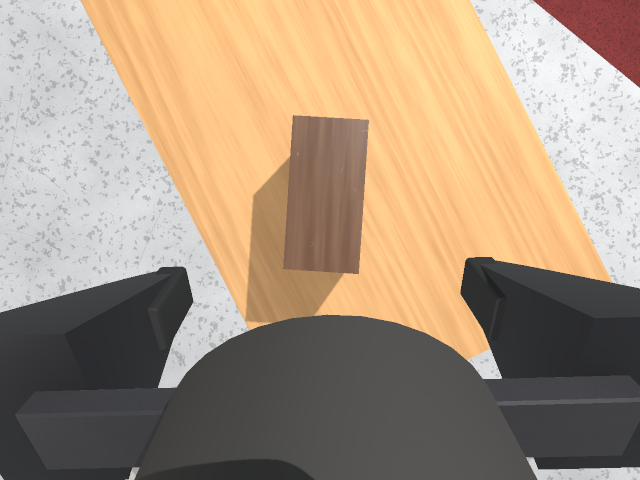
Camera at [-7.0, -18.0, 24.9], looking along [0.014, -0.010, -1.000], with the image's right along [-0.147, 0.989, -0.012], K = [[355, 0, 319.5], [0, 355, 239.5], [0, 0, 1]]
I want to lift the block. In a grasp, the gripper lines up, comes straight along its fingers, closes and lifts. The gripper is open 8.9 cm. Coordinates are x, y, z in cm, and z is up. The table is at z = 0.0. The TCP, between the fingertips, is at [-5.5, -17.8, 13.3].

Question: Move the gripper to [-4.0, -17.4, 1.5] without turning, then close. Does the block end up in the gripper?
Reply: No

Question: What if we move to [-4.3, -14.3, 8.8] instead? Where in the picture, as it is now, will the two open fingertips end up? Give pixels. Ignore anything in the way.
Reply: [298, 308] and [494, 302]

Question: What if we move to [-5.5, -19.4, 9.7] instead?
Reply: [183, 267] and [390, 260]

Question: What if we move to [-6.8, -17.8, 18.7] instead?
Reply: [85, 254] and [594, 237]

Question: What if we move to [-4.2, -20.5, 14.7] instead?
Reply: [73, 321] and [380, 312]
